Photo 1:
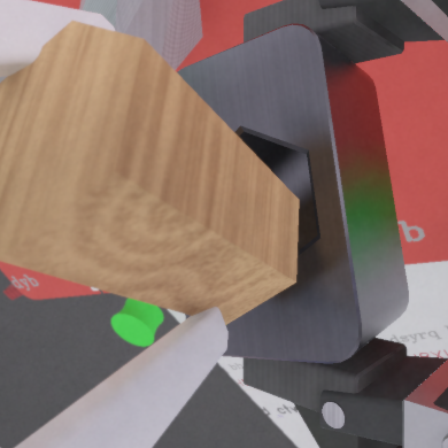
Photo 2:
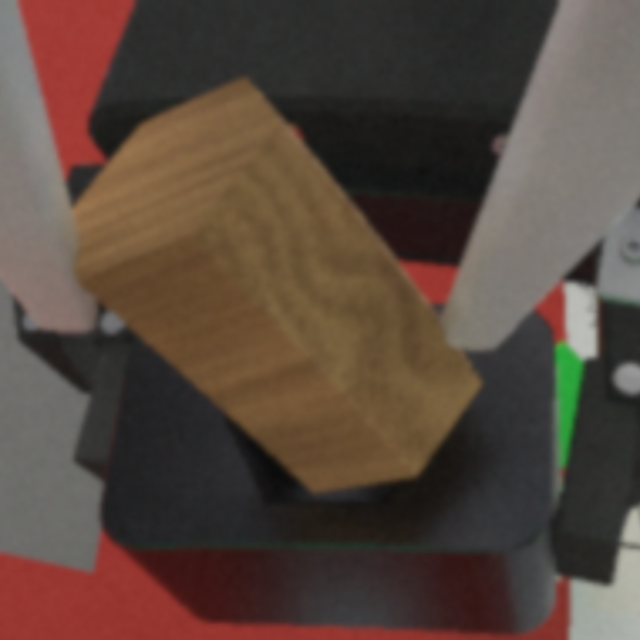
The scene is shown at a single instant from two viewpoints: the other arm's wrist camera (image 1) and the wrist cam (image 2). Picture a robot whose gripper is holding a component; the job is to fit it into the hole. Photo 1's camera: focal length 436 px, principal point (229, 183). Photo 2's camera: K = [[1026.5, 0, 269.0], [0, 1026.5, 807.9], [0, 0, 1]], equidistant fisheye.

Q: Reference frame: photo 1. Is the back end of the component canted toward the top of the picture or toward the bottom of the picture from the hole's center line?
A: up

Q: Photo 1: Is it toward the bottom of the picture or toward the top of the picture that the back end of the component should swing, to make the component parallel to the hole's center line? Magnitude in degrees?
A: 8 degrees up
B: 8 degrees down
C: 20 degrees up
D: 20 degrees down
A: D

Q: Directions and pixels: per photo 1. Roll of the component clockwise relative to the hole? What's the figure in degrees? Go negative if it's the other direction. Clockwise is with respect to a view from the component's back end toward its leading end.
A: +2

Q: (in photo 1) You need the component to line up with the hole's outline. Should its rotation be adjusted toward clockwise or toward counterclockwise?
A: It should be adjusted toward counterclockwise.

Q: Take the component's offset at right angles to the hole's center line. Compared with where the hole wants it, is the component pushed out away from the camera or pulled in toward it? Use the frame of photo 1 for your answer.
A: Pushed out

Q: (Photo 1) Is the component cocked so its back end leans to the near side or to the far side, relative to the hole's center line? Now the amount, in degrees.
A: near side, 6 degrees

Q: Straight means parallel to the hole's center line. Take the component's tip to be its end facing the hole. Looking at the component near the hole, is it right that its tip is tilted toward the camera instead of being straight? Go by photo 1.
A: No

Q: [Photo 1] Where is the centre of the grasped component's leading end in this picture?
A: (233, 243)

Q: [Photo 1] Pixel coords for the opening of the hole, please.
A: (249, 204)

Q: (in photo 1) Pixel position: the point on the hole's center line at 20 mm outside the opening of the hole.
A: (181, 203)

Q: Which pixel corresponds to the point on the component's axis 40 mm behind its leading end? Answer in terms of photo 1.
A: (65, 141)

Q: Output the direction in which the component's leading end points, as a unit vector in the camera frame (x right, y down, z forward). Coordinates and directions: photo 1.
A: [0.48, 0.39, 0.79]

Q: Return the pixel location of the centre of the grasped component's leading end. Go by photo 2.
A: (378, 402)

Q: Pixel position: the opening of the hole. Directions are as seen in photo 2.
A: (334, 413)

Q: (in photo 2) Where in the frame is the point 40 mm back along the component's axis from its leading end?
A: (184, 195)

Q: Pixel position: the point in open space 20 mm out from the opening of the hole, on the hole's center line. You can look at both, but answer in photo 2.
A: (297, 331)

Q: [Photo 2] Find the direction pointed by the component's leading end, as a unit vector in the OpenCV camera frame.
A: [0.56, 0.28, 0.78]

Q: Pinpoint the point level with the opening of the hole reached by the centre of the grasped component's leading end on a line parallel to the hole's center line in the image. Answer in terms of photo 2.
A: (385, 422)

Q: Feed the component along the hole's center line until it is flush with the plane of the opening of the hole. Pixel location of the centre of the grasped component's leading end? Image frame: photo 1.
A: (247, 241)

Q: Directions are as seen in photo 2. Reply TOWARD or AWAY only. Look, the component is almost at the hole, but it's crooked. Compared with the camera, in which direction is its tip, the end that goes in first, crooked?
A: TOWARD

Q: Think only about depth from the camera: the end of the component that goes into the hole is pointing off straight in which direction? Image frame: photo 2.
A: Toward the camera
